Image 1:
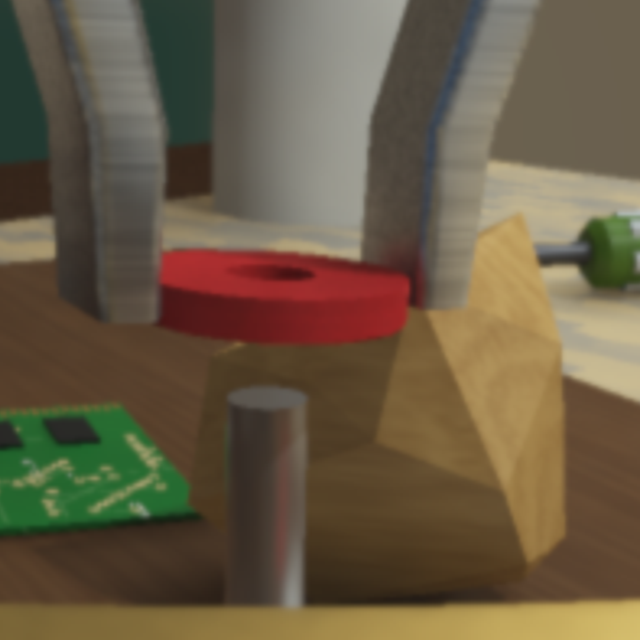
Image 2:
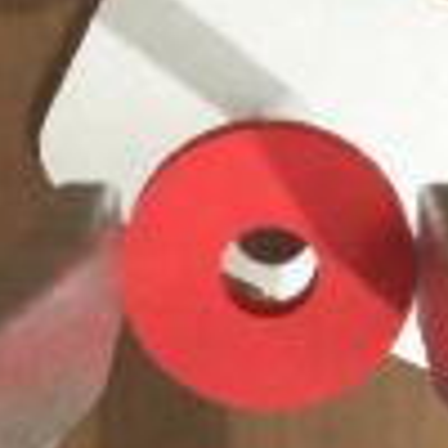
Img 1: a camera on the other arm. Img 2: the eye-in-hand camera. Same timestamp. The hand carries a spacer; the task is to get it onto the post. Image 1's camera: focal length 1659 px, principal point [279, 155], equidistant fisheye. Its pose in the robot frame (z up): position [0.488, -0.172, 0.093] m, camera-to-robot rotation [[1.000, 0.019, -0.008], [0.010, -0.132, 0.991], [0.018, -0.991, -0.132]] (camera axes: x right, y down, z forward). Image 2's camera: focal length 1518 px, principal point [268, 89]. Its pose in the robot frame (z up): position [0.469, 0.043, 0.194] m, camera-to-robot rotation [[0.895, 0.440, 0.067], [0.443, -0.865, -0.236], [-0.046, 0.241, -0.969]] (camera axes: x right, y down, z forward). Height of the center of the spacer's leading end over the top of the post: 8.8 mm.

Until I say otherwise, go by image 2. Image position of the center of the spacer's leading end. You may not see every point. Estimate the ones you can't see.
[268, 257]
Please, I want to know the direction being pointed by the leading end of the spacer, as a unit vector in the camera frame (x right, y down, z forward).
[0.00, -0.23, 0.97]
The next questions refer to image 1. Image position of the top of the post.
[267, 397]
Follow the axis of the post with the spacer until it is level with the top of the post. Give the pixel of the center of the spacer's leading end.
[267, 397]
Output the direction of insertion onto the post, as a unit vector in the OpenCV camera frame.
[-0.02, 0.99, 0.13]
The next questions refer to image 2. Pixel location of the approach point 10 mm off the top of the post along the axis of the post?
[268, 261]
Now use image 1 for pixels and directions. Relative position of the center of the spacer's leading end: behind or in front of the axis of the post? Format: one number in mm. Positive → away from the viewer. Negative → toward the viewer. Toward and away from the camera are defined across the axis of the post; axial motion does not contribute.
0.0
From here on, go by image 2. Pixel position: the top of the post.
[272, 227]
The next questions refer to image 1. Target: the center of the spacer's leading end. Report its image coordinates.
[268, 315]
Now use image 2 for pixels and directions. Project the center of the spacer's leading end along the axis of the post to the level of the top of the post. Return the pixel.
[272, 227]
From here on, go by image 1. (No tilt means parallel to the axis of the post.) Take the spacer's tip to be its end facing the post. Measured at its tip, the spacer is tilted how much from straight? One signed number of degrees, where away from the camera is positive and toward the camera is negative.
-2°
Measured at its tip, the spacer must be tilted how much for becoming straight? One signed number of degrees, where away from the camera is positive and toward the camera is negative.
+2°
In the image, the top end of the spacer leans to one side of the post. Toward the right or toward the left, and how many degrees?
Toward the right, 2°
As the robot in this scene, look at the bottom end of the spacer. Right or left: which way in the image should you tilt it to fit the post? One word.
right
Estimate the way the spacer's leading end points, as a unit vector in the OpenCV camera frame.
[-0.05, 0.99, 0.10]
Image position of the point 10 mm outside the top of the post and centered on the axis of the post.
[268, 303]
